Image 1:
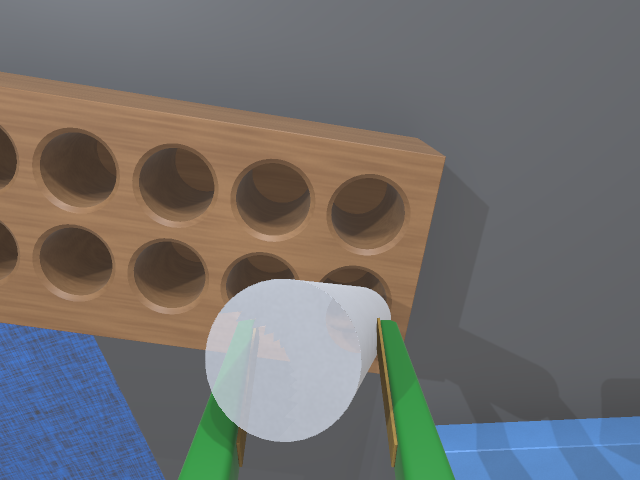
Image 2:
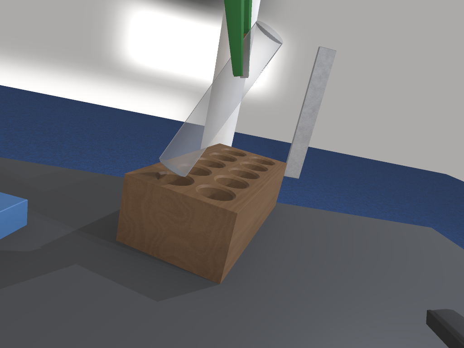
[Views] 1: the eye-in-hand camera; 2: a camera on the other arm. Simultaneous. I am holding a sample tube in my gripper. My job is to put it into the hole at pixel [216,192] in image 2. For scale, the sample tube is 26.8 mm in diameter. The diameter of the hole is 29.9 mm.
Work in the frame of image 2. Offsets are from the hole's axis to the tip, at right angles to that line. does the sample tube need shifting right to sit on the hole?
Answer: yes
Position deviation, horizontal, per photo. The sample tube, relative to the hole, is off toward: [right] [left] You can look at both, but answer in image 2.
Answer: Left
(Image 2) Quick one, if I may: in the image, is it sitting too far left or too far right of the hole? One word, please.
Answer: left
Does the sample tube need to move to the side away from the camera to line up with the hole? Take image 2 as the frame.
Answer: No
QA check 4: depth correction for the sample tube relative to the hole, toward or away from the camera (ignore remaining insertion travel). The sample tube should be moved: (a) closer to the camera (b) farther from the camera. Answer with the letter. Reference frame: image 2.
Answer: a
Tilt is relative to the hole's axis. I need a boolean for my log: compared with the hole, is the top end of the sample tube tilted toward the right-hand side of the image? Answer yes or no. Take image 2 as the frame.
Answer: yes
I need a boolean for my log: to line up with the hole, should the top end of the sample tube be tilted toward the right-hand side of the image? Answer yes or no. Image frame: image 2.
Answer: no
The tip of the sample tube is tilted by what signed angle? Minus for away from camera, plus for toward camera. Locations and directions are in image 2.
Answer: +5°
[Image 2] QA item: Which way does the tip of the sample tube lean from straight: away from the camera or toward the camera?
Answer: The tip leans 5° toward the camera.
